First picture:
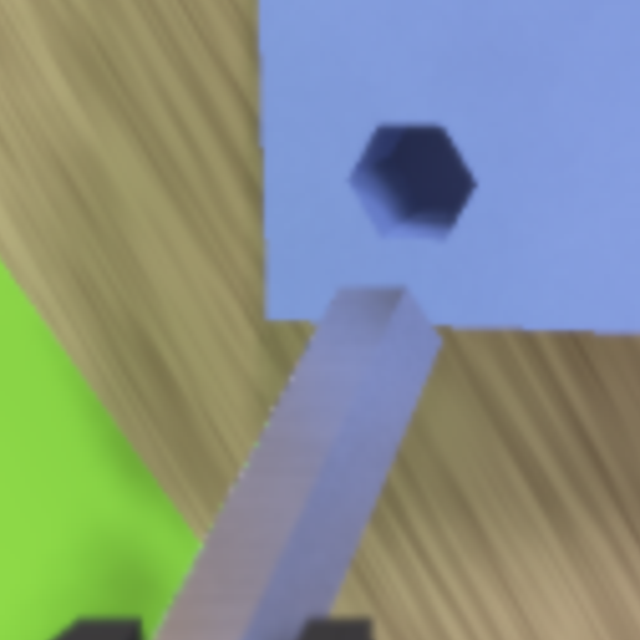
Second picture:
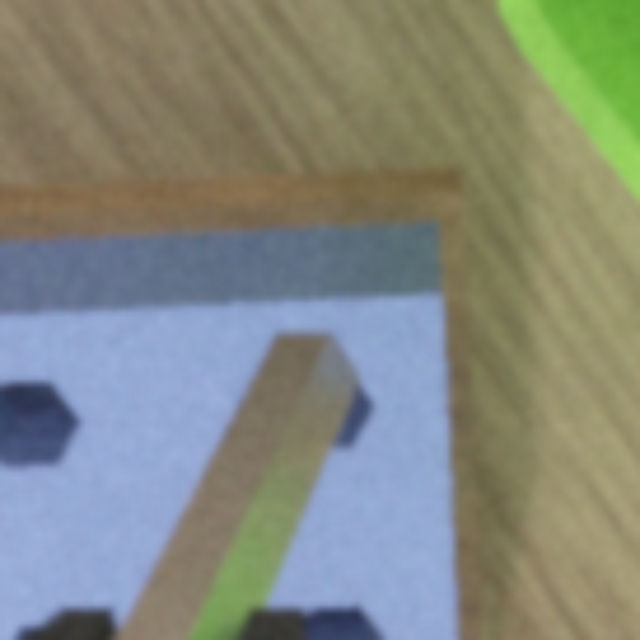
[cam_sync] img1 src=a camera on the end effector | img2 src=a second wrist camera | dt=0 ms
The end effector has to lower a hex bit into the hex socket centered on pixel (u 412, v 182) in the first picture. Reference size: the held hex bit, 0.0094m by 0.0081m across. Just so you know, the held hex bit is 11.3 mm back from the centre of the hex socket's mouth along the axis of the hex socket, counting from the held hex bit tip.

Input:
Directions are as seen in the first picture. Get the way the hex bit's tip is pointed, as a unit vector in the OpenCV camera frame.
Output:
[0.01, -0.27, 0.96]

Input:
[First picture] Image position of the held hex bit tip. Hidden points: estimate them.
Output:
(376, 337)

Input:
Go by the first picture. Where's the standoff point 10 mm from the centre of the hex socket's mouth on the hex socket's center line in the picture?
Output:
(372, 207)

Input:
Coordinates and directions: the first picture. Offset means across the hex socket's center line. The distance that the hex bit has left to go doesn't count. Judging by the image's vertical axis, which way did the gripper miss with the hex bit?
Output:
Down

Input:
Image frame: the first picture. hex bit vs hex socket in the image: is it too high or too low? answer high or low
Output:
low

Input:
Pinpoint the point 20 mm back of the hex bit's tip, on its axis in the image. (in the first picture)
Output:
(327, 442)

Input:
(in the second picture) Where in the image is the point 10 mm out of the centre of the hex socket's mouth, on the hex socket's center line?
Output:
(319, 460)

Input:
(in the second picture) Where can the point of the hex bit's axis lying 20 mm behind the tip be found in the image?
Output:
(266, 460)

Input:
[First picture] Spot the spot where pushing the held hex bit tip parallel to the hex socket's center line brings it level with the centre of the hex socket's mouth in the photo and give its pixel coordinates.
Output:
(421, 303)

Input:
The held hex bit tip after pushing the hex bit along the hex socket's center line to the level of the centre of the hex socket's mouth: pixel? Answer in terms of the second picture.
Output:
(310, 317)

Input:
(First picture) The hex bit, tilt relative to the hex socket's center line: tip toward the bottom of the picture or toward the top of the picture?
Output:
Up

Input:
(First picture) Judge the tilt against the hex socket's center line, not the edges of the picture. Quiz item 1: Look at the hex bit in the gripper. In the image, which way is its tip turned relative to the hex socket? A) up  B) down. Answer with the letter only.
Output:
A

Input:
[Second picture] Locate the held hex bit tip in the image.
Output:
(307, 373)

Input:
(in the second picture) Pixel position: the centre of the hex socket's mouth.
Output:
(321, 408)

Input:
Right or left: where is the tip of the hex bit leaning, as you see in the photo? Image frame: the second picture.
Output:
right
